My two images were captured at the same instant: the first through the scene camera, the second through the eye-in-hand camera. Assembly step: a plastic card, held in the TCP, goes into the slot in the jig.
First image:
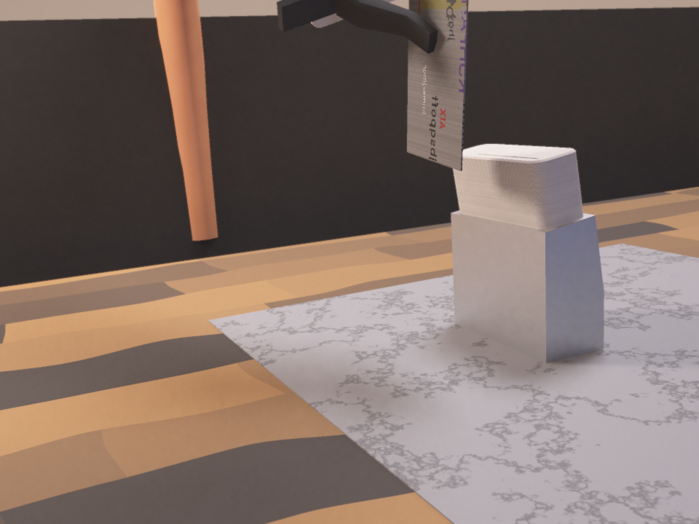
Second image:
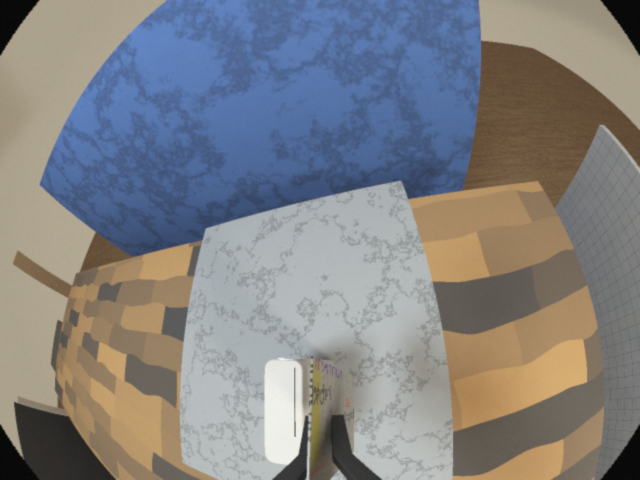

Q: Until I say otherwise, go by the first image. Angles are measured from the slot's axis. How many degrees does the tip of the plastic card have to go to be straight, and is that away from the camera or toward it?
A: 2°, toward the camera
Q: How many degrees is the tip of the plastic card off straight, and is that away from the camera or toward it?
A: 2°, away from the camera
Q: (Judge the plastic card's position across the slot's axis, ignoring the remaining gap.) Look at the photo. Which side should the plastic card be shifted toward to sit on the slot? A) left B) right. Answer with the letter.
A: B
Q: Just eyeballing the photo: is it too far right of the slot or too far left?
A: It's too far left.
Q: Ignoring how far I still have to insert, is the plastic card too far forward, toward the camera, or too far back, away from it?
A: It's too far forward.
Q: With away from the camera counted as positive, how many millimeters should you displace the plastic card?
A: 15.7 mm
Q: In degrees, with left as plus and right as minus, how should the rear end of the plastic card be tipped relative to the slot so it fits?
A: +11°
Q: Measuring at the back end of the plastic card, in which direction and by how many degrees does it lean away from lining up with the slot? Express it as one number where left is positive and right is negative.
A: -11°
